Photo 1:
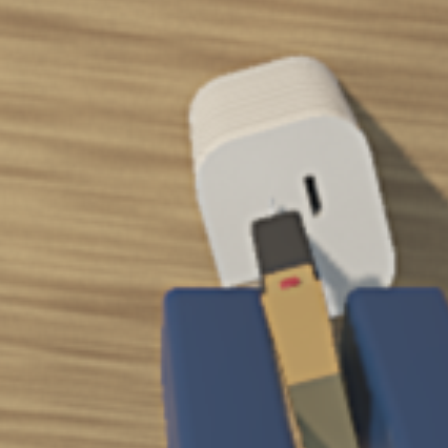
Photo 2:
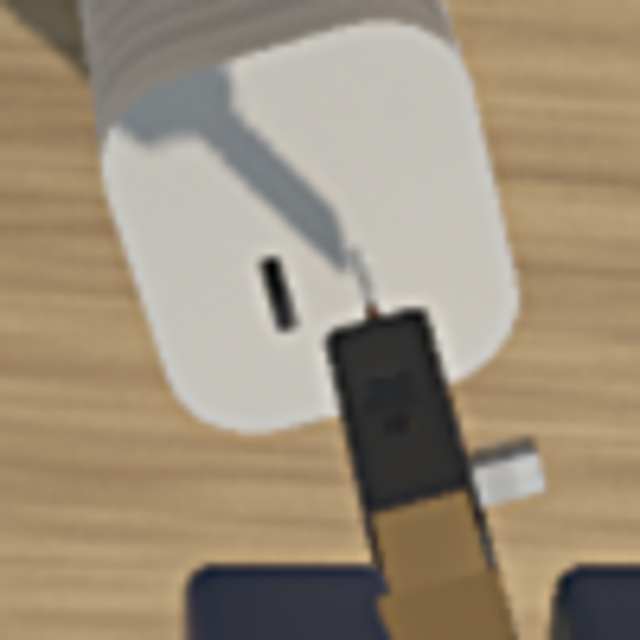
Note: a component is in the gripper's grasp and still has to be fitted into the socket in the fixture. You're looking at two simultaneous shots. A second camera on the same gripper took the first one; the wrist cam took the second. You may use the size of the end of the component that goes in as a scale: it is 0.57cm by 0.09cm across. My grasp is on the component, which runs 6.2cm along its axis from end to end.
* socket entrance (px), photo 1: [313, 196]
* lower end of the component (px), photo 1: [274, 215]
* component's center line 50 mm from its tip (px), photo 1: [313, 377]
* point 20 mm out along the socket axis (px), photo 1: [329, 244]
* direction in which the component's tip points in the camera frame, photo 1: [0.04, -0.44, 0.90]
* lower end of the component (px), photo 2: [364, 278]
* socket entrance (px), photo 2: [278, 295]
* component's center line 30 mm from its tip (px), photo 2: [431, 548]
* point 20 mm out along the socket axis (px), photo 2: [316, 475]
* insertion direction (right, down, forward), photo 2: [-0.05, -0.67, 0.74]
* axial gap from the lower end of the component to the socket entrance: 1.7 mm
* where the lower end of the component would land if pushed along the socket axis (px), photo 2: [360, 264]
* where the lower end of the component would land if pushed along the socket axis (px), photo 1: [273, 211]
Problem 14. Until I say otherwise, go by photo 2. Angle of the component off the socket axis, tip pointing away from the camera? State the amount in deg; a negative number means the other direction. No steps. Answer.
2
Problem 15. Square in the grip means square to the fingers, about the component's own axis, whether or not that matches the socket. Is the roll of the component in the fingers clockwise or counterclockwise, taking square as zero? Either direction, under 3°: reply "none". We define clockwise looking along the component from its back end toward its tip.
counterclockwise
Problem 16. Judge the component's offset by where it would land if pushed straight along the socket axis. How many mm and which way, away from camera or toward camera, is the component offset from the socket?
0.8 mm toward the camera.
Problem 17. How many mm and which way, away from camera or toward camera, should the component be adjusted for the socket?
0.8 mm away from the camera.
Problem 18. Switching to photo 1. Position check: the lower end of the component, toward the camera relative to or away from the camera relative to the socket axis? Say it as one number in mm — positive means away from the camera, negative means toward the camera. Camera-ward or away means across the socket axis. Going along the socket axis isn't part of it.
0.4
